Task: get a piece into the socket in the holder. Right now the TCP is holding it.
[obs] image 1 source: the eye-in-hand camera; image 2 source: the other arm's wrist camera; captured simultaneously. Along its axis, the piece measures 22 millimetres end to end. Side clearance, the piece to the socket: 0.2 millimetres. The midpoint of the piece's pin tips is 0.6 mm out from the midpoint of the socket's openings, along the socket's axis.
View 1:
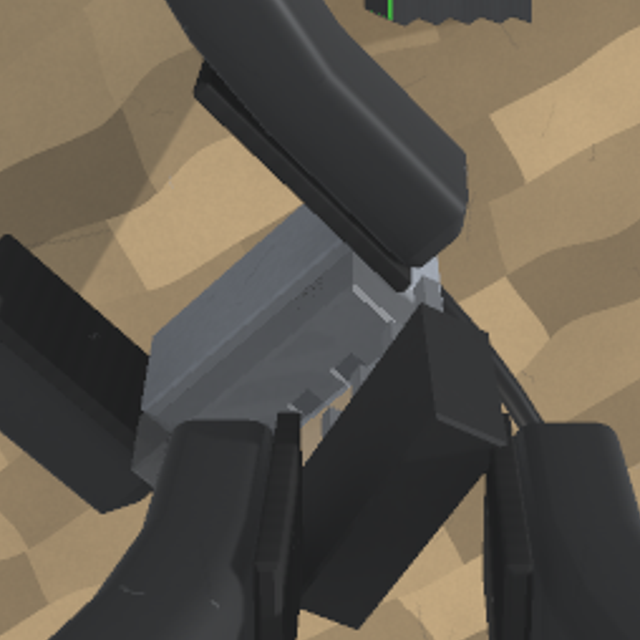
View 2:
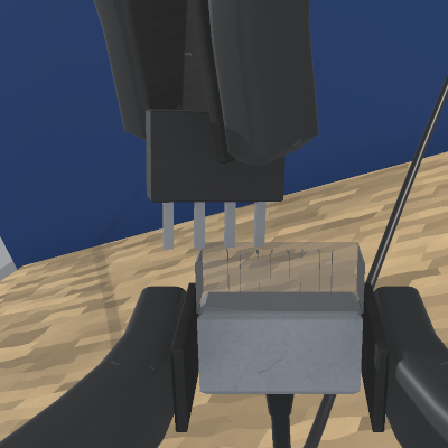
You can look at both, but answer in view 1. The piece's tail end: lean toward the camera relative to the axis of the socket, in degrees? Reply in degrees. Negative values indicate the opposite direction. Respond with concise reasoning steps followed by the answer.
If it were straight, the piece would be seen about 32° from end-on
It's seen about 37° from end-on
Its tail end leans 37 - 32 = 5° away from the camera, so its leading end points toward the camera
Answer: -5
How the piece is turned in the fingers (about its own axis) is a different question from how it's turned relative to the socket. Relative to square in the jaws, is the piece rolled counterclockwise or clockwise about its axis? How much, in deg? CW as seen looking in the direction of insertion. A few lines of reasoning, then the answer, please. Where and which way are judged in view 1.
Across its leading end, its midline runs from [370, 348] to [386, 355]
Square in the fingers, that would run from [369, 352] to [387, 351]
So it's rolled about 31° clockwise
Answer: 31° clockwise
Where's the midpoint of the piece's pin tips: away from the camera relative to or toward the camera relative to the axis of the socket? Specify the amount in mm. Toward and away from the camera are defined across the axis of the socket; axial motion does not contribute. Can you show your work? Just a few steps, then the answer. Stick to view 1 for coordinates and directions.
View 1: leading end at [378, 352], socket at [287, 423]
View 2: leading end at [214, 247], socket at [280, 250]
Let g be the gap along the axis, d the offset away from view 1's camera, and s the offset to the right in view 1
s ≈ 7.7 mm
In view 1 it looks -6.2 mm out along the axis: 0.56 g + 0.83 d - 0.04 s = -6.2
In view 2 it looks 0.6 mm out along the axis: 0.96 g + 0.2 d + 0.2 s = 0.6
Solving: g = 0.6 mm, d = -7.5 mm
Answer: 7.5 mm toward
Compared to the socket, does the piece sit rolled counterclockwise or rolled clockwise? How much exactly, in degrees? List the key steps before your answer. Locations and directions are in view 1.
Across its leading end, its midline runs from [370, 348] to [386, 355]
Matched to the socket, that would run from [371, 347] to [384, 357]
So it's rolled about 16° counterclockwise
Answer: 16° counterclockwise
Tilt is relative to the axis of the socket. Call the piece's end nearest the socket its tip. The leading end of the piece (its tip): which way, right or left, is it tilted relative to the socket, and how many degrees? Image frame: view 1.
Left, 2°
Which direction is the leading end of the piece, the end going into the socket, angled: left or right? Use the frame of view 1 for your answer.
left
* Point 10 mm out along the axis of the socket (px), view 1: [284, 492]
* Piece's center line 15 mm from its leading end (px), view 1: [389, 469]
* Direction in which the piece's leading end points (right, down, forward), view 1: [-0.05, -0.63, 0.78]
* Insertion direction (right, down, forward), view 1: [-0.01, -0.56, 0.83]
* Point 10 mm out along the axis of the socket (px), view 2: [280, 191]
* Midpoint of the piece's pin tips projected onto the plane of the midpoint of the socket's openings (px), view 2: [214, 250]
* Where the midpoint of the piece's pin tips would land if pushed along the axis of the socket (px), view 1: [378, 348]
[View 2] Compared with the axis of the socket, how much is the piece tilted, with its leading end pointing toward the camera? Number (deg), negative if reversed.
5
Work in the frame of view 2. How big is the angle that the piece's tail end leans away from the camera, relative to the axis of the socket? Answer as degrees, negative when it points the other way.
5
